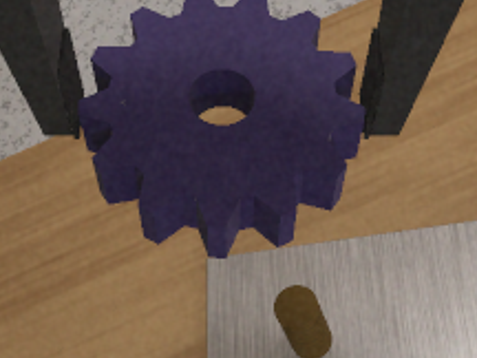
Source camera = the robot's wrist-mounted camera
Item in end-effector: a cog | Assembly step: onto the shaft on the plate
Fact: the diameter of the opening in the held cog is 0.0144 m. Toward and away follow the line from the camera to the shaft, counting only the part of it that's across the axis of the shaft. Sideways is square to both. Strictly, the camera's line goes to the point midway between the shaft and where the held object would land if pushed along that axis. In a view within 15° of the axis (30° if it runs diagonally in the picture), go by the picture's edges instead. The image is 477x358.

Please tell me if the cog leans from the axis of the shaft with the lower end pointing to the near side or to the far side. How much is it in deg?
Far side, 9°
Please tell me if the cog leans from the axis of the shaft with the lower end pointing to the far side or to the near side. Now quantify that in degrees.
Far side, 9°
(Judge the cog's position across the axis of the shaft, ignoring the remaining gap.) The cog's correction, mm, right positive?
-2 mm
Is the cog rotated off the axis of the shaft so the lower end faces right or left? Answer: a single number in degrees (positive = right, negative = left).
-12
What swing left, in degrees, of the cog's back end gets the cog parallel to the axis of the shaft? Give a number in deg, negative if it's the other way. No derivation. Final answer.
12
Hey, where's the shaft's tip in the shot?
(295, 305)
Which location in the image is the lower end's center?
(222, 133)
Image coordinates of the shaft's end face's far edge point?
(287, 287)
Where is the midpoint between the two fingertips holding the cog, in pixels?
(221, 116)
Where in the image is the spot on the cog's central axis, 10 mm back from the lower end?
(222, 109)
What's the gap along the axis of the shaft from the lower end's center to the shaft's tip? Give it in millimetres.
95 mm
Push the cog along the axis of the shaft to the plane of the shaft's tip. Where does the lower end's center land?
(301, 304)
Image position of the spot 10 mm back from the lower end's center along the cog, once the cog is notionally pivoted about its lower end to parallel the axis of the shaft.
(211, 107)
